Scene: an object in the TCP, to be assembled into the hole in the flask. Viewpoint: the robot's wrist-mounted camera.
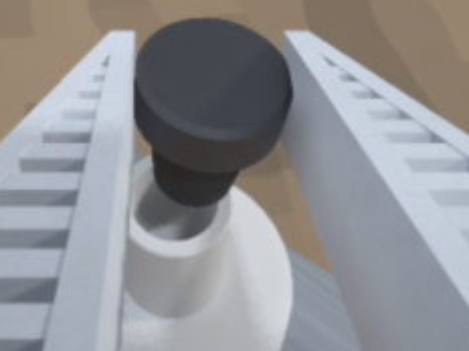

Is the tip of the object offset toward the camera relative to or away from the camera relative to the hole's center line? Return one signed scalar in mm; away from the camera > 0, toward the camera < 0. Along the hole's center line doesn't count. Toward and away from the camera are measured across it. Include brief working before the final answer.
Lower end at [193, 169], hole at [174, 199]
Gap along the axis ≈ 17.0 mm
Pushed straight in, it lands at [190, 222]
Its miss has a component of 22.4 px toward the camera
Scale that way ≈ 4.88 px/mm
Offset = 22.4 / 4.88 = 4.6 mm
So: -4.6

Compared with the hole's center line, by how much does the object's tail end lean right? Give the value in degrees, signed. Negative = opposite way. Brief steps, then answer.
Lower end at [193, 169]
20 mm back along its center line: [210, 93]
If it were straight, that would be at [197, 93]
The difference has a component of 12.5 px right
At about 6.68 px/mm, that's 12.5 / 6.68 = 1.9 mm
Its tail end leans asin(1.9 / 20) = 5° that way, so its lower end points left
So: +5

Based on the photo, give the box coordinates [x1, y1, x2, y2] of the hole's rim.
[129, 161, 218, 241]

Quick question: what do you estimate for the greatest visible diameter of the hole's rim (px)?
88 px

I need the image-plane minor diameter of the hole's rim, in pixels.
80 px

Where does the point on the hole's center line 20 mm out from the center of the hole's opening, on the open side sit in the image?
[175, 135]

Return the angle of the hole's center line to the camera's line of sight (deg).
31°

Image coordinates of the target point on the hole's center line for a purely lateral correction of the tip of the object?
[175, 145]

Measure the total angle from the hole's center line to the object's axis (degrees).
5°
